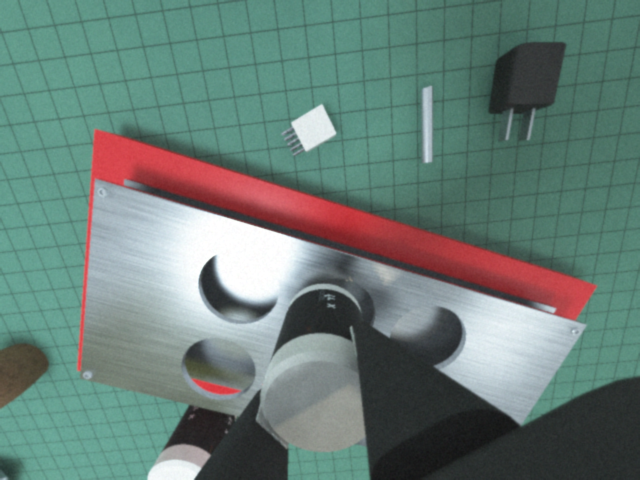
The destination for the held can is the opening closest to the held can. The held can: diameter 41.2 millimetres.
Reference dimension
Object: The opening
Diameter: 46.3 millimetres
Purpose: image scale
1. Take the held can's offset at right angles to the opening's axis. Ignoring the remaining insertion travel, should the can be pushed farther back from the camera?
Yes.

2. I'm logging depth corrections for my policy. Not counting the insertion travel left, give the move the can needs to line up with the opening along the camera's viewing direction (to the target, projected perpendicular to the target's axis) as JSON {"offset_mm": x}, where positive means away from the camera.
{"offset_mm": 3.7}

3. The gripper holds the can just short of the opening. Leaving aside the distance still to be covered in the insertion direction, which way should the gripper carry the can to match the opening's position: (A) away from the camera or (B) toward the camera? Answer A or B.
A

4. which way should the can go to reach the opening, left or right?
right

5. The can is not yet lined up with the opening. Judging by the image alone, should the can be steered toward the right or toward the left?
Toward the right

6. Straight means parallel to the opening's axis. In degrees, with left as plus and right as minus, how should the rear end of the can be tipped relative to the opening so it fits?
-2°

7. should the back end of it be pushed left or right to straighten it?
right

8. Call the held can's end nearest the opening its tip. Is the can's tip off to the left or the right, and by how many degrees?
The right, 2°
